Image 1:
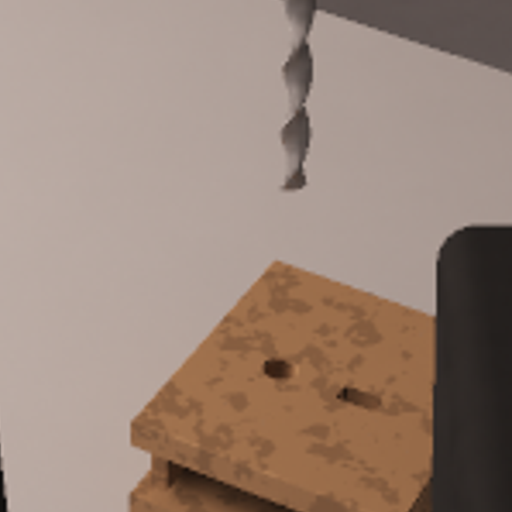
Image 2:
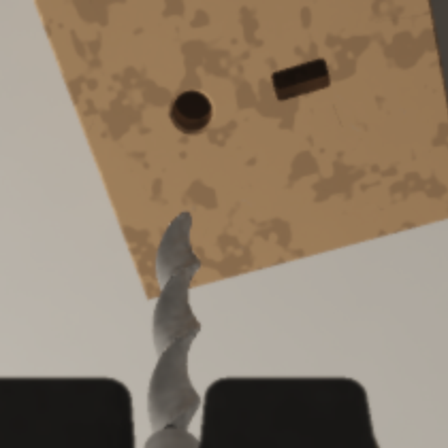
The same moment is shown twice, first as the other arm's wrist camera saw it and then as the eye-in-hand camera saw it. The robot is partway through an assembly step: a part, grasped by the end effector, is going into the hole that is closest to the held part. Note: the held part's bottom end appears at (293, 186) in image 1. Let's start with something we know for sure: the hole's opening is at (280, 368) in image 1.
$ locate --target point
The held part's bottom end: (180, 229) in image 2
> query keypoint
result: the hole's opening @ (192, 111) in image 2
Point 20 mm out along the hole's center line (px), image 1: (289, 272)
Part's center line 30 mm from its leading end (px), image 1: (299, 19)
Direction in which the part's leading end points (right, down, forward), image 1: [-0.06, 0.68, 0.73]
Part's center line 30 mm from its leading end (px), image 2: (174, 402)
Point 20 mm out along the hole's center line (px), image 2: (186, 163)
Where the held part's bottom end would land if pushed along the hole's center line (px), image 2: (192, 120)
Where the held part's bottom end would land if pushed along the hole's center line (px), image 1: (276, 371)
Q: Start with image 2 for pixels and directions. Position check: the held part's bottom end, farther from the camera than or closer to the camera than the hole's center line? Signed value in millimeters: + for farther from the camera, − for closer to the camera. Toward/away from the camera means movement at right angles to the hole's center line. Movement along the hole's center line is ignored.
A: 1.1
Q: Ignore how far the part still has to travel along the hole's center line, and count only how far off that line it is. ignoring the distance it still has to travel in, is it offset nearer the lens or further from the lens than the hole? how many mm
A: further from the lens, 1.1 mm
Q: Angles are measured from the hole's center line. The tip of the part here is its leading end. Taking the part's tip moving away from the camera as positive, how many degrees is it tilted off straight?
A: -6°
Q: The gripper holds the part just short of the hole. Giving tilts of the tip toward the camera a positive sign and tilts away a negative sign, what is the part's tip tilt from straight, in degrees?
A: +6°
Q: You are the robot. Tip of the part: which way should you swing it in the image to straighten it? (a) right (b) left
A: a
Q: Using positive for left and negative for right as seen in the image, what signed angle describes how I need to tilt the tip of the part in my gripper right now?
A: -2°
